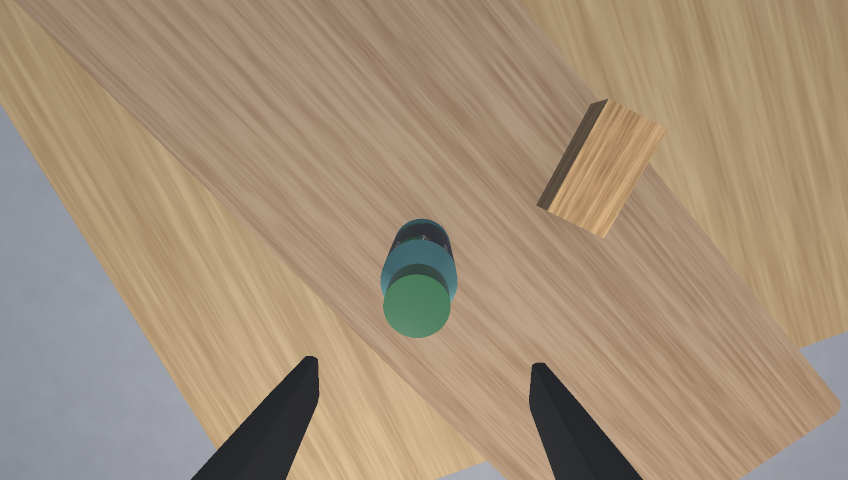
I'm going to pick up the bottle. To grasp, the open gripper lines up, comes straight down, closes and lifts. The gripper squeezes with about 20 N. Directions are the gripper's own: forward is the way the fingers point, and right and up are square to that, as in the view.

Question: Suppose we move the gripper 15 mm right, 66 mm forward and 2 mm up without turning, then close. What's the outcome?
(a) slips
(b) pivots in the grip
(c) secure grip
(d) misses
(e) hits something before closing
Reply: e

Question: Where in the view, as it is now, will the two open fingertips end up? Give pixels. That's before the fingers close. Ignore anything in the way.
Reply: (396, 289) and (528, 292)

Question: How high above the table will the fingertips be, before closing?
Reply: 104 mm

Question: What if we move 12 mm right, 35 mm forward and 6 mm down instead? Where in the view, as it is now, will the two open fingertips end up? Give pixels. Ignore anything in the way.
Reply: (378, 340) and (538, 344)
